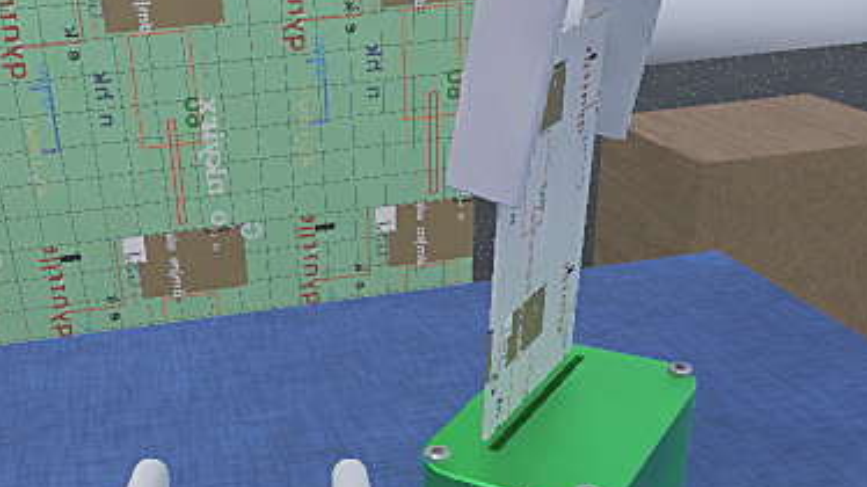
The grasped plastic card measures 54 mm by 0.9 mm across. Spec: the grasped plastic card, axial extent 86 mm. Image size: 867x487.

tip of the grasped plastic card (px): (529, 392)
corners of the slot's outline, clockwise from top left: (576, 354), (586, 356), (498, 451), (487, 449)
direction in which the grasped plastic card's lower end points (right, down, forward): [0.04, 0.87, 0.49]
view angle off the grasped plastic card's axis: 62 deg
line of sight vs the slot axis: 62 deg
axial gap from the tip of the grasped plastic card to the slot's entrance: 1 mm
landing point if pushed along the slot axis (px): (529, 396)
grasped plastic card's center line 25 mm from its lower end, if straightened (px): (534, 299)

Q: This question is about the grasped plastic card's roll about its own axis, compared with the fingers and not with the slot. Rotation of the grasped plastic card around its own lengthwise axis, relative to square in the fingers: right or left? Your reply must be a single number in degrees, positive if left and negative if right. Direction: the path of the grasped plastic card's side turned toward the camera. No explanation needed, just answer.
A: -1

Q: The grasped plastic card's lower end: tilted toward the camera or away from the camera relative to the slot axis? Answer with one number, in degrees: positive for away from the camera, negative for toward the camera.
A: 1

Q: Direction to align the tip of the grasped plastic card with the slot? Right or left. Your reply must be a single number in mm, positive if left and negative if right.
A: -3

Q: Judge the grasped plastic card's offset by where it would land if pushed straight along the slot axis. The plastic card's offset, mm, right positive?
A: -3 mm
